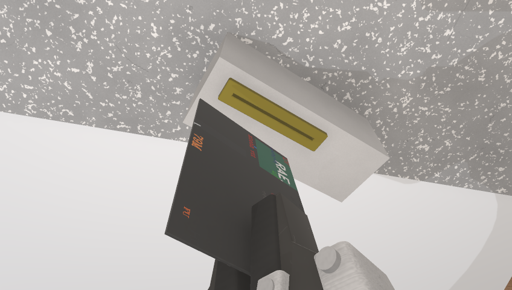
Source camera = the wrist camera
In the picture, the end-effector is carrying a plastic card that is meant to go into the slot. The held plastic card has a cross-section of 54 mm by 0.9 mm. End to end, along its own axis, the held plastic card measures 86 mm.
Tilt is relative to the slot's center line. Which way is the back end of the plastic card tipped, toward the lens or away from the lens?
Toward the lens
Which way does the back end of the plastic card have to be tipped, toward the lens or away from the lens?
Away from the lens
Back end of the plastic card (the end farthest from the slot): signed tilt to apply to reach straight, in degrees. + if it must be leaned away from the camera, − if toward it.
6.2°
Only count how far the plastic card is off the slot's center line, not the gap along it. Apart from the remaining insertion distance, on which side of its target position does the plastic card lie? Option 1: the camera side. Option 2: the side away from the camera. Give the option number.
1
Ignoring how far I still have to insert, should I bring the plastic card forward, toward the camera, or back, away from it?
I should bring it back.
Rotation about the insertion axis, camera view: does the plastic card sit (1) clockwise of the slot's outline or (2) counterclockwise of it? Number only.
1
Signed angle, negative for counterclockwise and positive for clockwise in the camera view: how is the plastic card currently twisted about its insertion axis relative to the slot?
7.3°
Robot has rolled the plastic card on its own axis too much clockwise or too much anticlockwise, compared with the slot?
clockwise
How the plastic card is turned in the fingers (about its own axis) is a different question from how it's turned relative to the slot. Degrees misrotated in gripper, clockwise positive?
-8.6°
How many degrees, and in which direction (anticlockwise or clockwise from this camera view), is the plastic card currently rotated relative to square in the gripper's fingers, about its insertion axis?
8.6°, anticlockwise
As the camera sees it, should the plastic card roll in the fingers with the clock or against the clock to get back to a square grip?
with the clock
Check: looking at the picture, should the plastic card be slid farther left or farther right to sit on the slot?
Farther right
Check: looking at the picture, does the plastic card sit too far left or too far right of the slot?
Too far left
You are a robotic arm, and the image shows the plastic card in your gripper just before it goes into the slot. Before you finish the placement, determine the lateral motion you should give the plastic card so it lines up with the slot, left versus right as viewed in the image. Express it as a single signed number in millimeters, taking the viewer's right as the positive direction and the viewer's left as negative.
+15 mm
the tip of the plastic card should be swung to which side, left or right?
right
